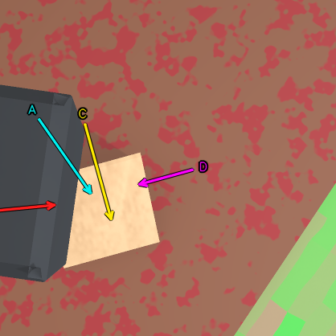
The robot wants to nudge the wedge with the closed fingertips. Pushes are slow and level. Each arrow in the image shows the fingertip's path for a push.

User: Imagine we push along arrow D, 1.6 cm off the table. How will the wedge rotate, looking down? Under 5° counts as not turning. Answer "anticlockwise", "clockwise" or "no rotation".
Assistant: no rotation
